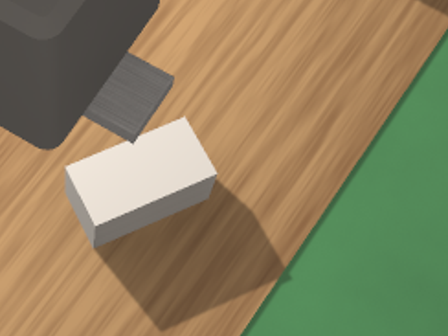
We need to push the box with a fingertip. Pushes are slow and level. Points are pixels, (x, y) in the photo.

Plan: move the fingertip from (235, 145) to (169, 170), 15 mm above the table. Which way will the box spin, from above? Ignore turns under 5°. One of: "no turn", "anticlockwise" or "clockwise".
no turn
